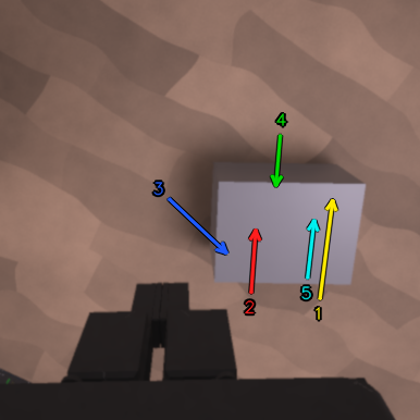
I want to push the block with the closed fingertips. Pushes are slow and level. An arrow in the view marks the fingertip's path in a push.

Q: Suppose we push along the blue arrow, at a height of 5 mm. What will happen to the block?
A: It slides, and turns counterclockwise by about 30° (seen from above).
